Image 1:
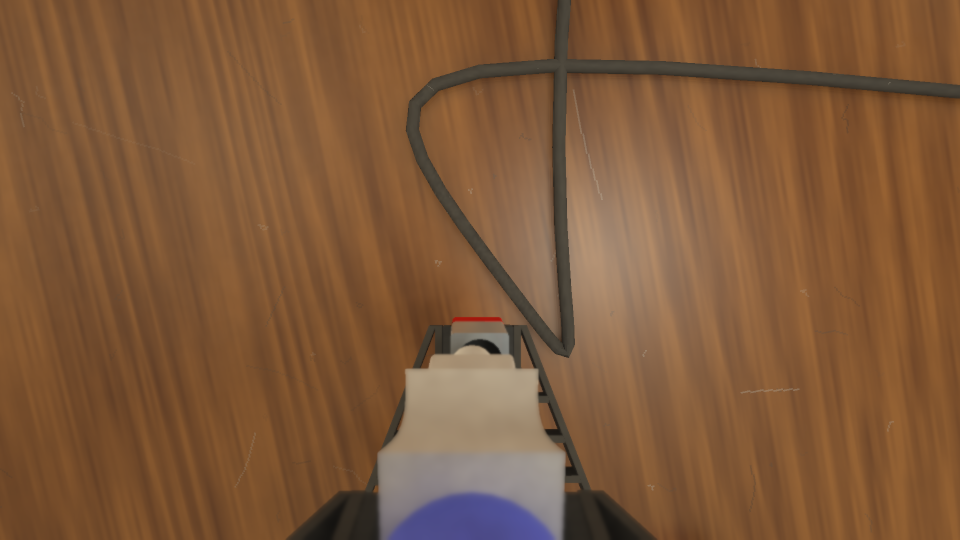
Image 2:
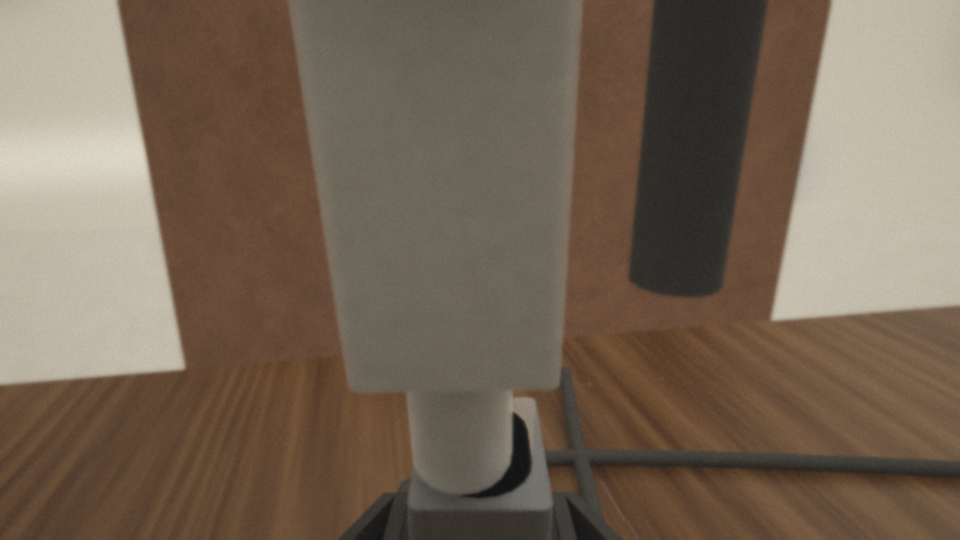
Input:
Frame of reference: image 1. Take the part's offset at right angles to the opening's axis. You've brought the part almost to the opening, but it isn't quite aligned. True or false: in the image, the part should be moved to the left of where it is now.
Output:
False
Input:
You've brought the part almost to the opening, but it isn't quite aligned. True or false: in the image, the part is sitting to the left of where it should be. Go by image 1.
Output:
True
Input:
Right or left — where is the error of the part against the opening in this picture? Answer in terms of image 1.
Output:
Left
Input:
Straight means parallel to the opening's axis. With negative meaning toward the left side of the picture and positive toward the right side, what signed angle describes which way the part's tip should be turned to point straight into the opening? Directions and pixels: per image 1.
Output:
-2°
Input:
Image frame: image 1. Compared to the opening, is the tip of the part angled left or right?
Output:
Right.
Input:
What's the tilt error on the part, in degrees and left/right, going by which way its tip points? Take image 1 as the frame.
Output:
2° right
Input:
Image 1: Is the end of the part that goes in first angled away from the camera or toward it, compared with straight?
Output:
toward
